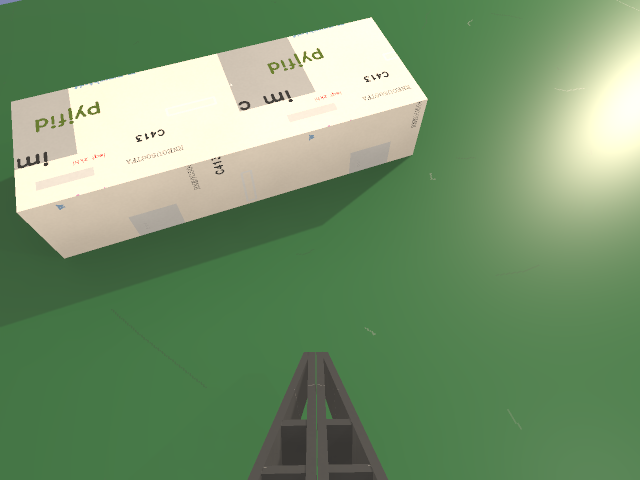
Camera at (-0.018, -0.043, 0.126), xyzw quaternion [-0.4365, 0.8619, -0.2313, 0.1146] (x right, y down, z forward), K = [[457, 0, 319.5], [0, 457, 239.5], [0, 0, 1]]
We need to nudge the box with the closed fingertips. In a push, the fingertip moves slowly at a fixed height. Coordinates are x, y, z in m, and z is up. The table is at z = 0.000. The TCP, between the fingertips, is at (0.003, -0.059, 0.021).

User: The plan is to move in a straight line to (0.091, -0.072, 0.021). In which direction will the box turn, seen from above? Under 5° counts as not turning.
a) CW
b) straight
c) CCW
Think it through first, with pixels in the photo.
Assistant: The push goes from (315, 369) to (187, 117).
In the photo, it goes mostly up.
The center of mass is at (227, 130). Projected to the push's height, it's at (223, 112).
The push's line passes left of the center of mass.
Pushing up, left of the center of mass, turns it clockwise.
Answer: a
